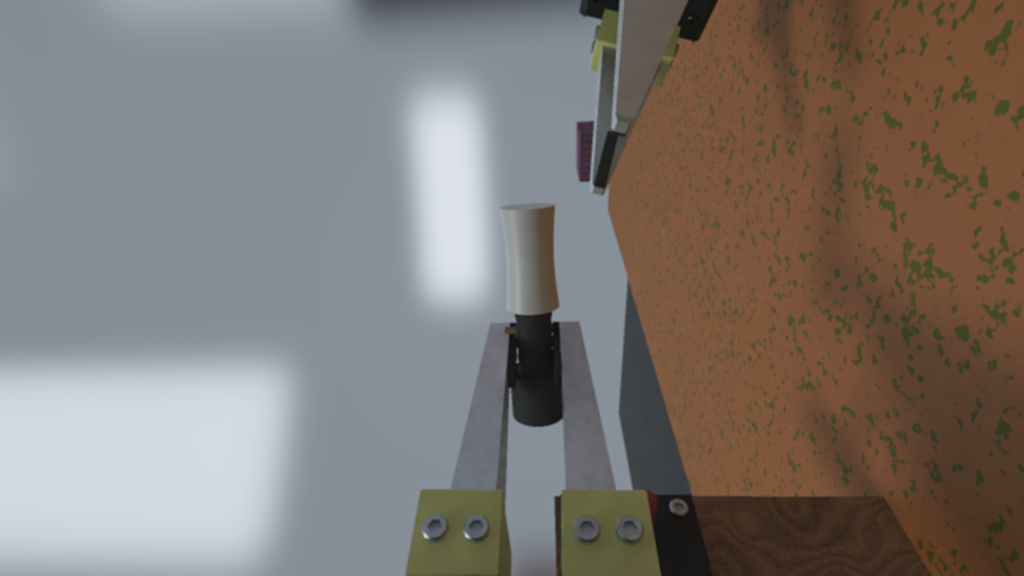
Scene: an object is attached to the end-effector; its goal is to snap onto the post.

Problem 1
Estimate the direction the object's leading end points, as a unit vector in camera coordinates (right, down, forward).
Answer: [0.07, 0.96, 0.26]
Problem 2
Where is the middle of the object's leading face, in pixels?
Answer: (539, 413)
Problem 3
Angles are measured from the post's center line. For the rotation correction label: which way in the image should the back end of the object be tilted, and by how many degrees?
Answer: Right, 3°
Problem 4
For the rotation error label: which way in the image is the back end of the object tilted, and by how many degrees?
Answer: Left, 3°
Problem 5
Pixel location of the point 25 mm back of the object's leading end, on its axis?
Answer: (534, 340)
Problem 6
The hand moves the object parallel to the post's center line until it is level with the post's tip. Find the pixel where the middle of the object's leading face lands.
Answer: (539, 430)
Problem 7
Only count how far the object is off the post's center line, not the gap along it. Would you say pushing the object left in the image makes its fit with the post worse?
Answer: Yes
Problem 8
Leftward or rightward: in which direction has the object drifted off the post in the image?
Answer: Leftward
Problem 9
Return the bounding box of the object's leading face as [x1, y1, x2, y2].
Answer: [512, 401, 565, 427]
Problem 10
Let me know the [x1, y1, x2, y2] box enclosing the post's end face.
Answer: [637, 490, 653, 505]
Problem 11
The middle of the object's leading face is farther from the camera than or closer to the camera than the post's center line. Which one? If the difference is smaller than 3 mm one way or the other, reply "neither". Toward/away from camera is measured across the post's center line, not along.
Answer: Farther
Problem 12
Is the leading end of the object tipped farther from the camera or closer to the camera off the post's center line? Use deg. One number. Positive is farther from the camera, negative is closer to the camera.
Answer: -20
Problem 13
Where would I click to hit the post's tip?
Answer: (645, 497)
